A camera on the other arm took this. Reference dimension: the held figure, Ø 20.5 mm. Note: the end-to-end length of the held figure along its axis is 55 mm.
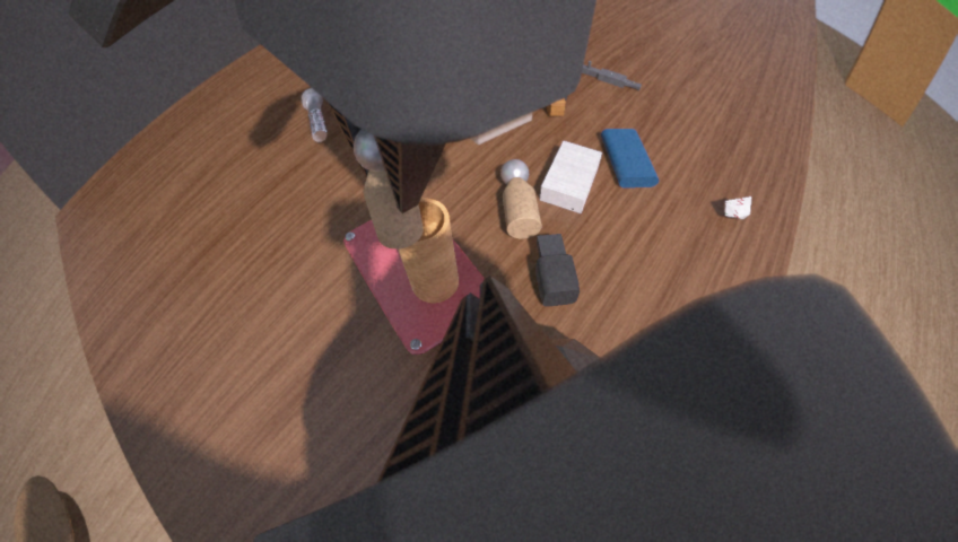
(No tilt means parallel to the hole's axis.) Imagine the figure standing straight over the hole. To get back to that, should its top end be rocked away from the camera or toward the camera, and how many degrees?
Toward the camera, 6 degrees.
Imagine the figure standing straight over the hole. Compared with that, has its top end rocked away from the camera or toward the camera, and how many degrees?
Away from the camera, 6 degrees.
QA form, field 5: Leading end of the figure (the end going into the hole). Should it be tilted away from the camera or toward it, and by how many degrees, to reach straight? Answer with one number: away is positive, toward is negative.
6°
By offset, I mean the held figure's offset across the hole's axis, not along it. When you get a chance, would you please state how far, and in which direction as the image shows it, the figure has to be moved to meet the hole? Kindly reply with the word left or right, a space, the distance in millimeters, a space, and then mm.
right 9.6 mm
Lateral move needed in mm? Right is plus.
9.6 mm
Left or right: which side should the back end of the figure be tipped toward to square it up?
Left
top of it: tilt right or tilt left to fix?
left
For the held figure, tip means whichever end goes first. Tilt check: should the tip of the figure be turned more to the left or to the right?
right
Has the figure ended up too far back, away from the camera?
No
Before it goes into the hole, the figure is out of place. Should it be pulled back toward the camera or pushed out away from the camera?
Pushed out
